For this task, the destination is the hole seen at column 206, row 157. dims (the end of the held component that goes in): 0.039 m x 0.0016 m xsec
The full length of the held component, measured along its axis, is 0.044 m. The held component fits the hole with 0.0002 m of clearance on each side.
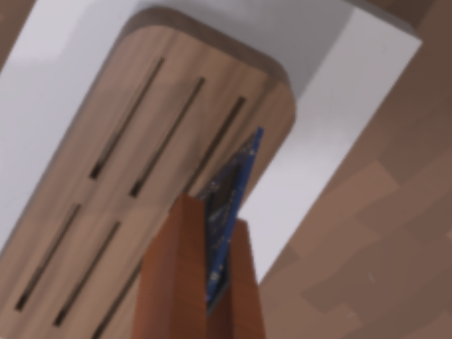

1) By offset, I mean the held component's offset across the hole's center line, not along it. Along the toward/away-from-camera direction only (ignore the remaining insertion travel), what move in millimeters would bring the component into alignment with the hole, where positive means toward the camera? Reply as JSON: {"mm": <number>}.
{"mm": -2.4}
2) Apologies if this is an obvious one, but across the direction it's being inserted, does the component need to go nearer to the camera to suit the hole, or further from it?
further
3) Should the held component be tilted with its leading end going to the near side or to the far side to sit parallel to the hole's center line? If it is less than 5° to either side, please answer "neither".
Far side
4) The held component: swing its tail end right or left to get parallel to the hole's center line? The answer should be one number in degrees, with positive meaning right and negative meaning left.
18
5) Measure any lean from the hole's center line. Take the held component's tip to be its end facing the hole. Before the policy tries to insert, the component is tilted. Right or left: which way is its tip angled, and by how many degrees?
Right, 18 degrees
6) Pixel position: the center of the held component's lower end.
(225, 166)
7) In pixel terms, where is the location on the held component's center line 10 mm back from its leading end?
(214, 198)
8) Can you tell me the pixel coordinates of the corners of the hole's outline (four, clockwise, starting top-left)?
(239, 95), (246, 99), (175, 215), (168, 212)
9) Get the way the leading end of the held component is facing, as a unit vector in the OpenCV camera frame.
[0.28, -0.60, 0.75]
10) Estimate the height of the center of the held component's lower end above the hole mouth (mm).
8.6
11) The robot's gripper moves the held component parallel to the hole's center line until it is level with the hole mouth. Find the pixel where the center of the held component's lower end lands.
(224, 148)
